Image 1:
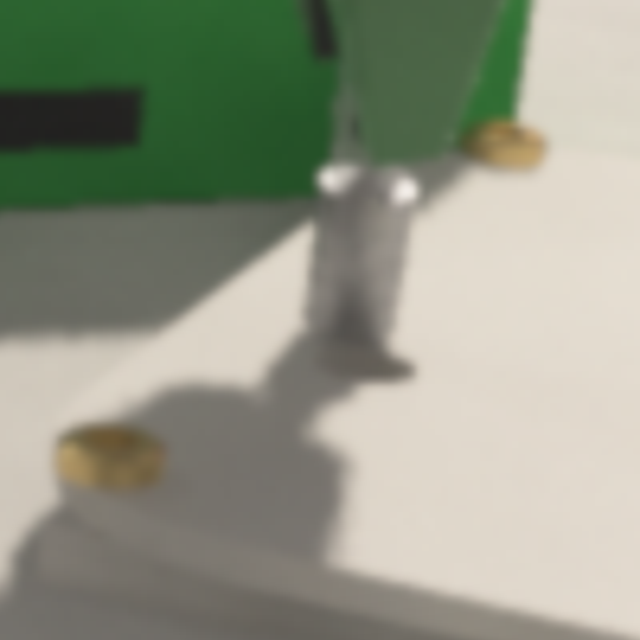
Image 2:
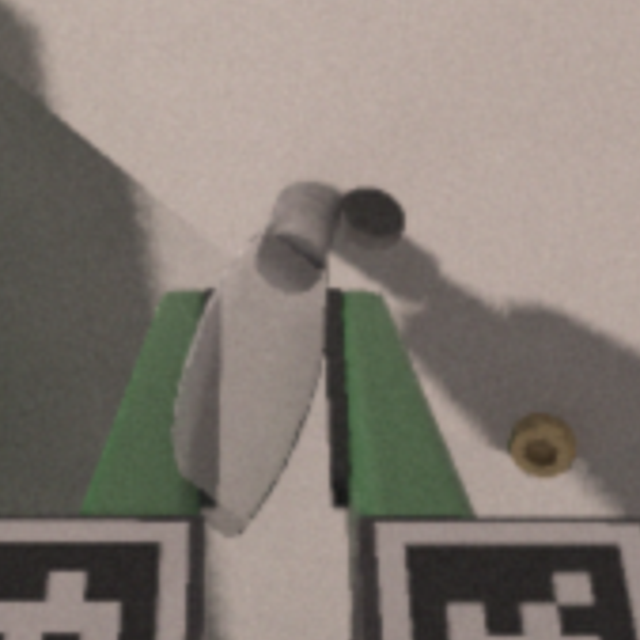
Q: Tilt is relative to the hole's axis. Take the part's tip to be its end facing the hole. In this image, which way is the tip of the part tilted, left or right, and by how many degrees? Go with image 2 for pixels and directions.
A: Left, 3 degrees
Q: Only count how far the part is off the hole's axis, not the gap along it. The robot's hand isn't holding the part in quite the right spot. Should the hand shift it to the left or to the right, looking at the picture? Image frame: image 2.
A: It should shift it to the right.
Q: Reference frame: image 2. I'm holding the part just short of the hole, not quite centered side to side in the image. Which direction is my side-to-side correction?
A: Rightward.
